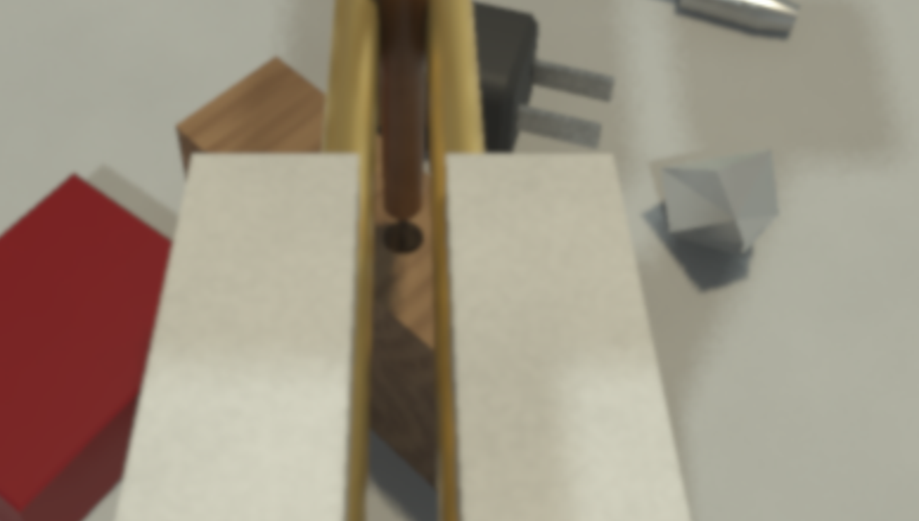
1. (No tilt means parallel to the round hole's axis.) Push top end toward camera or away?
away
